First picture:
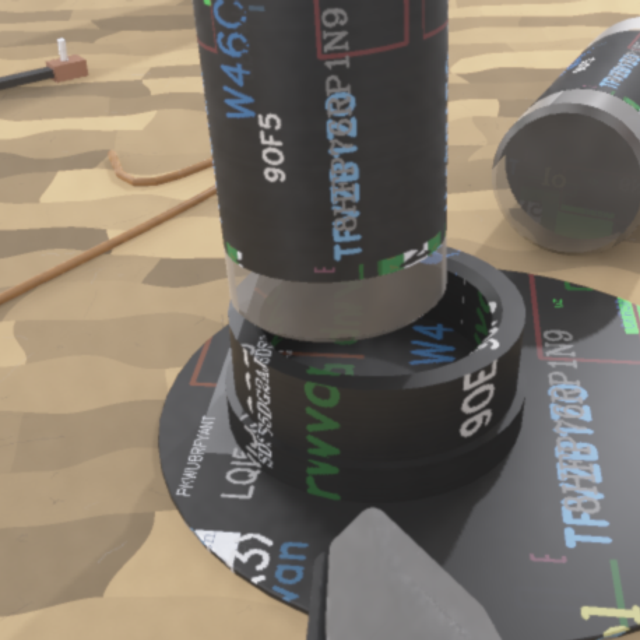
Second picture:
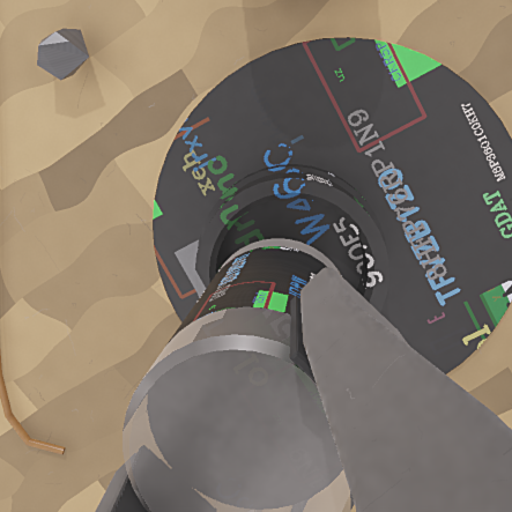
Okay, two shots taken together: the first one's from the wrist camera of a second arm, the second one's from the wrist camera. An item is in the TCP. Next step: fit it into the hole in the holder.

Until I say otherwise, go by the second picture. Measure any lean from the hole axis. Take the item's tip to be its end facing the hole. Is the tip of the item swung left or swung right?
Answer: It's swung right.

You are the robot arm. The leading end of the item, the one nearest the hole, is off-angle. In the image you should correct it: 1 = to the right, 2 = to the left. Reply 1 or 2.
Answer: 2

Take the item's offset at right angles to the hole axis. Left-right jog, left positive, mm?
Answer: -3.5 mm

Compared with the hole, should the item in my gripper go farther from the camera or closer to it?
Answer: It should go closer to the camera.

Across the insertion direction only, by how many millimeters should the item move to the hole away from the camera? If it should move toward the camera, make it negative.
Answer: -8.8 mm
